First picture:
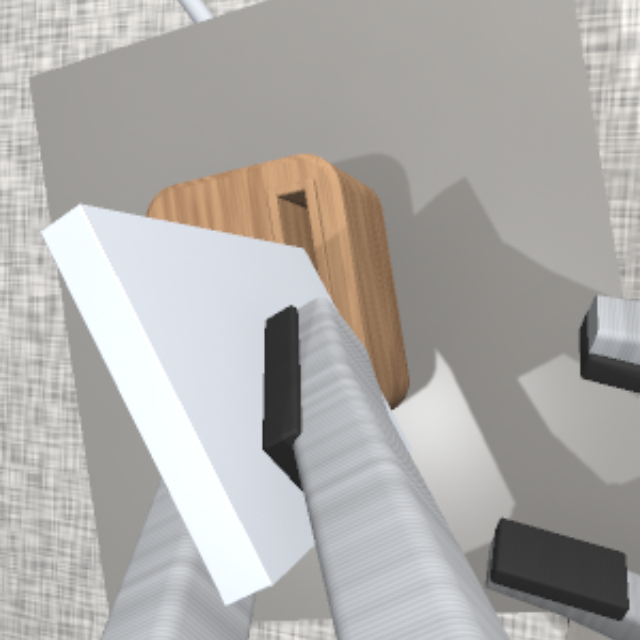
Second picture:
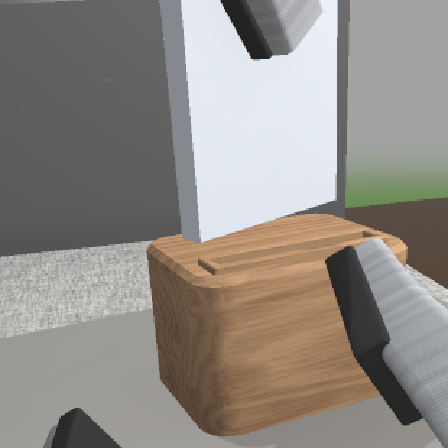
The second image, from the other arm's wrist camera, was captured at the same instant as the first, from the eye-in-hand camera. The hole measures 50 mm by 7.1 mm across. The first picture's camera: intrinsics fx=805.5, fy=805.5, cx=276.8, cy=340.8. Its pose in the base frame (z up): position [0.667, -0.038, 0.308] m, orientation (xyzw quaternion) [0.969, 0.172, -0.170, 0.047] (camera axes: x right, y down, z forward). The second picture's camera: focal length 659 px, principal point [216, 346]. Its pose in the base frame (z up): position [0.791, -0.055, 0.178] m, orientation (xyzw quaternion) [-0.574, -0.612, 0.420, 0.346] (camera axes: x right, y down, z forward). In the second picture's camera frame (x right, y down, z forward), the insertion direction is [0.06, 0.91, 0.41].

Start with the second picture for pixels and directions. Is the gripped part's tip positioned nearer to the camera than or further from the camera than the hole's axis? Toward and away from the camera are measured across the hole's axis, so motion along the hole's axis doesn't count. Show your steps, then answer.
The second picture: leading end at [265, 218], hole at [295, 246]
The first picture: leading end at [345, 354], hole at [306, 297]
Let g be the gap along the axis, d the offset away from the second picture's camera, and s the offset to the right in the second picture
s ≈ -7.8 mm
In the second picture it looks 7.1 mm out along the axis: 0.96 g + 0.27 d + 0.01 s = 7.1
In the first picture it looks -9.1 mm out along the axis: 0.31 g + 0.92 d - 0.25 s = -9.1
Solving: g = 12.0 mm, d = -16.1 mm
Answer: Nearer
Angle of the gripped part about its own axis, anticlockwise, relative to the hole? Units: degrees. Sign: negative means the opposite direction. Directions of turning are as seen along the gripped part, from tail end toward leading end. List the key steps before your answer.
Across its leading end, its midline runs from [255, 216] to [274, 220]
Matched to the hole, that would run from [259, 215] to [271, 220]
So it's rolled about 20° anticlockwise
Answer: 20
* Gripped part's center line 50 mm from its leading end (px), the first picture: [262, 374]
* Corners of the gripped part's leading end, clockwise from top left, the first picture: [279, 263], [304, 248], [413, 450], [386, 463]
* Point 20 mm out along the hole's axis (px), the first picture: [276, 296]
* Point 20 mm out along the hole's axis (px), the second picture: [294, 173]
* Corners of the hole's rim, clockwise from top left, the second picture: [208, 257], [362, 230], [377, 235], [218, 264]
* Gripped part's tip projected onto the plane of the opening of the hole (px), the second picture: [266, 263]
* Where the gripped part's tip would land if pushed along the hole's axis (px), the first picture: [358, 352]
